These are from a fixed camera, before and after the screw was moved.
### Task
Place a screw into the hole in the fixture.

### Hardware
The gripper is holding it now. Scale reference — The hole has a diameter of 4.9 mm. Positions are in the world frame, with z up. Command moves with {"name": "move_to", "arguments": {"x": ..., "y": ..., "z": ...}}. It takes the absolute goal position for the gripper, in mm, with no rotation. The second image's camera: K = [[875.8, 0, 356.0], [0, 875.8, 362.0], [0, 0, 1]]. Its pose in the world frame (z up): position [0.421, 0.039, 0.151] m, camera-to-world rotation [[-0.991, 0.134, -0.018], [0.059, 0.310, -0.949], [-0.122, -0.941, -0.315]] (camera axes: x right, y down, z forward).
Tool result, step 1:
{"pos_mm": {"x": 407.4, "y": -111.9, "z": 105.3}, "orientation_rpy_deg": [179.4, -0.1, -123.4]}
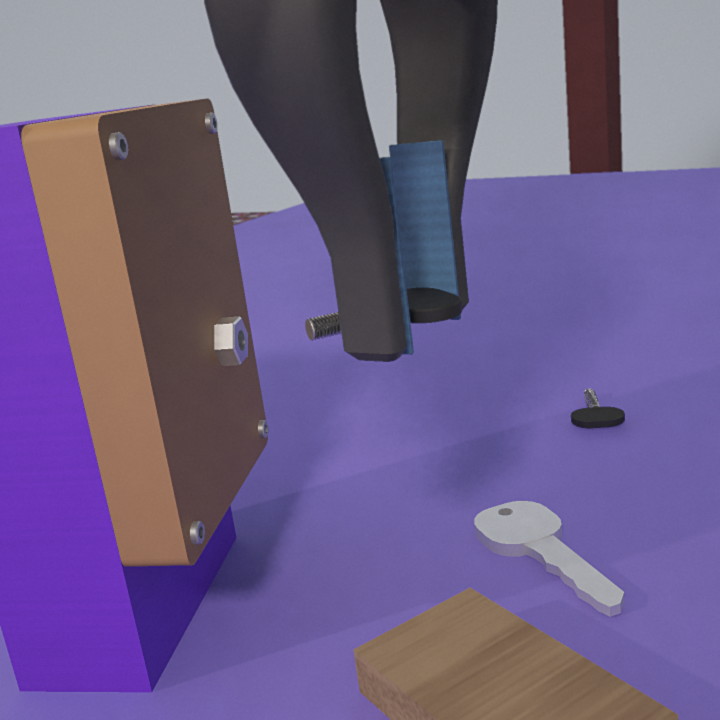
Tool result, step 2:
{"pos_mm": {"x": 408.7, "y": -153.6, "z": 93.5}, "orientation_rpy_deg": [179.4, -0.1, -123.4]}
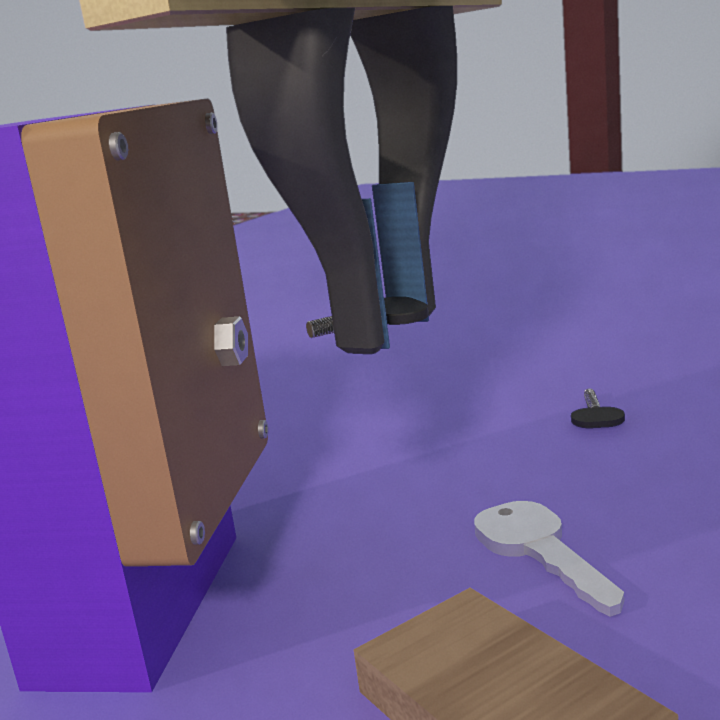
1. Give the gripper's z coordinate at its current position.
93.5 mm
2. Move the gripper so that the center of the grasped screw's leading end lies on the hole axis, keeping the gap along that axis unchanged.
{"name": "move_to", "arguments": {"x": 407.9, "y": -157.0, "z": 91.2}}
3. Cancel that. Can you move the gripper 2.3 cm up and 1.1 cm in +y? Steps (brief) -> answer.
Now at {"x": 408.7, "y": -153.6, "z": 93.5}
Move by {"x": 0.0, "y": 11.0, "z": 23.0}
x: 408.7 + 0.0 = 408.7
y: -153.6 + 11.0 = -142.6
z: 93.5 + 23.0 = 116.5
=> {"name": "move_to", "arguments": {"x": 408.7, "y": -142.6, "z": 116.5}}
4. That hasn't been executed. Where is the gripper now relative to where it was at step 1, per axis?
{"x": 1.3, "y": -41.7, "z": -11.8}
